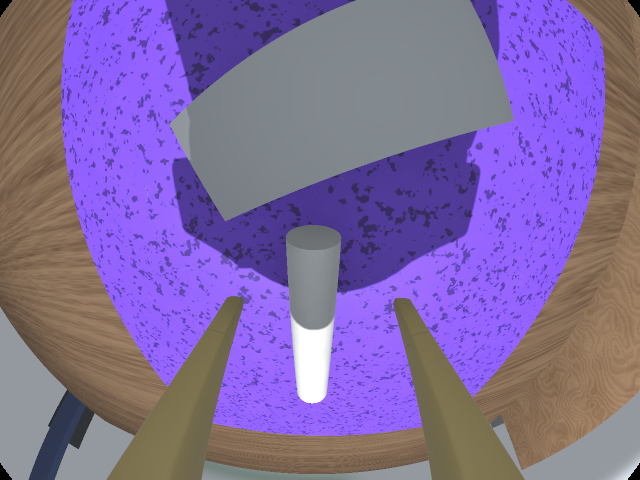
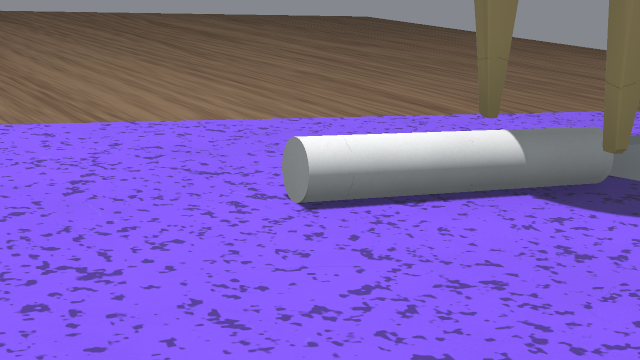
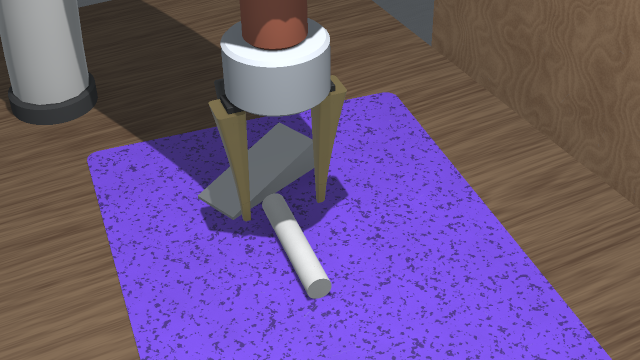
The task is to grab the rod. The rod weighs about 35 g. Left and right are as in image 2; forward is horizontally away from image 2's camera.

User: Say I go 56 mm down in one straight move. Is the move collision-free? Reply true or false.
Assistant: false
